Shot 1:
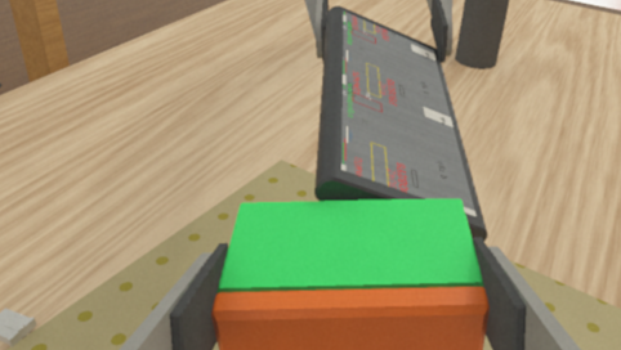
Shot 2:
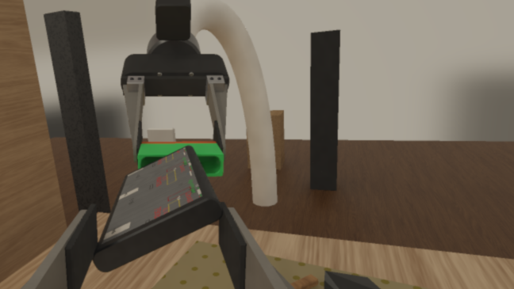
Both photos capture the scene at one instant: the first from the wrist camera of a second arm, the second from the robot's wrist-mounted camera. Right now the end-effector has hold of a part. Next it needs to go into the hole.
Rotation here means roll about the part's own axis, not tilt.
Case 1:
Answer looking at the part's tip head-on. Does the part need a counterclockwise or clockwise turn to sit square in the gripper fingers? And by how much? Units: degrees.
26° counterclockwise

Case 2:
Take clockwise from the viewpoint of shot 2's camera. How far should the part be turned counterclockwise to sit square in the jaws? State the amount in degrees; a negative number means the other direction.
-26
